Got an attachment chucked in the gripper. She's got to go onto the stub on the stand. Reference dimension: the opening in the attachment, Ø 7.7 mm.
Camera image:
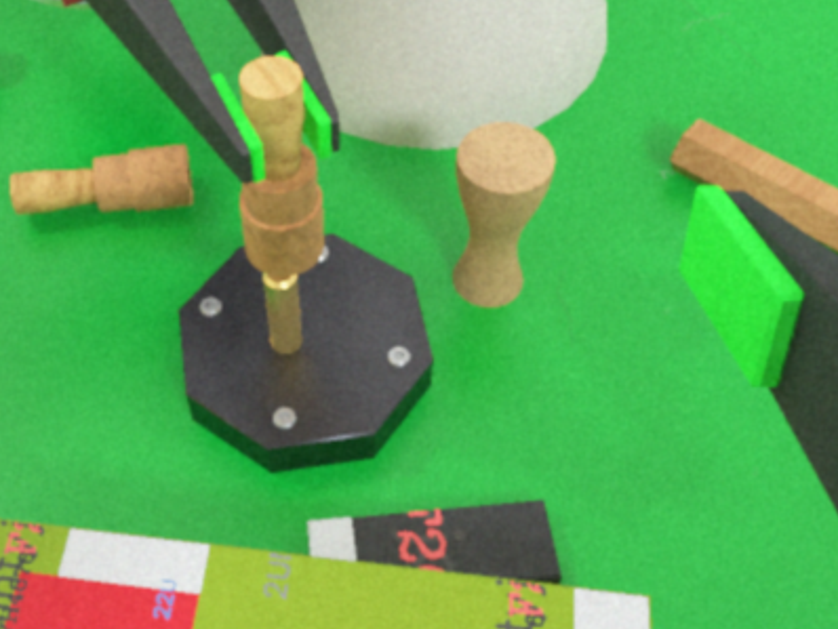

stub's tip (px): (279, 272)
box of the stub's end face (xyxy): [266, 262, 292, 282]
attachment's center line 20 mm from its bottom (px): (279, 181)
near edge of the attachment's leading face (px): (287, 277)
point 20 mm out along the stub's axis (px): (273, 213)
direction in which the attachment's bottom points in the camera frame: [0.06, 0.61, 0.79]
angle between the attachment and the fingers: 89 degrees
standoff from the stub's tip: 0.82 cm
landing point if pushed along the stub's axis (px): (286, 269)
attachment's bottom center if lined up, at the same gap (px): (277, 249)
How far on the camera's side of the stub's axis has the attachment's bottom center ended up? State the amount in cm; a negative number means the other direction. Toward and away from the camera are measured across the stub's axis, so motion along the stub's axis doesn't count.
-0.07
